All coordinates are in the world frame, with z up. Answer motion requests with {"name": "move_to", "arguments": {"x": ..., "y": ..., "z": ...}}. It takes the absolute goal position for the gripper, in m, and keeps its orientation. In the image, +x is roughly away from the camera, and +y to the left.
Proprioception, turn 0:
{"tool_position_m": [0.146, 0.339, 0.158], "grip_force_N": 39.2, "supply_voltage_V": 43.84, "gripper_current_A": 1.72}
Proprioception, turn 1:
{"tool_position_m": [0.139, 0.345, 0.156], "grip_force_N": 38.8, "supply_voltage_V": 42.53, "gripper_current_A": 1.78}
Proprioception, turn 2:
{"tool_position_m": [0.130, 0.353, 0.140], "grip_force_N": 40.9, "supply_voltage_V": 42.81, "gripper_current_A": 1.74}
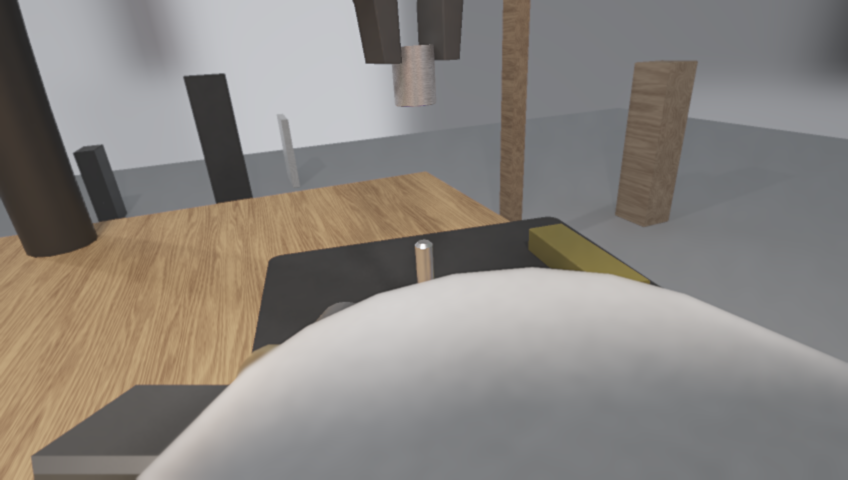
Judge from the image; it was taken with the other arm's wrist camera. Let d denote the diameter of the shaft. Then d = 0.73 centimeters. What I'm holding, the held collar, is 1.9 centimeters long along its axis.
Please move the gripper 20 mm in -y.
{"name": "move_to", "arguments": {"x": 0.130, "y": 0.333, "z": 0.140}}
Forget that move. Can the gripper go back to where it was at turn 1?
{"name": "move_to", "arguments": {"x": 0.139, "y": 0.345, "z": 0.156}}
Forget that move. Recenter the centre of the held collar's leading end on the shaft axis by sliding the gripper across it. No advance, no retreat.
{"name": "move_to", "arguments": {"x": 0.130, "y": 0.353, "z": 0.140}}
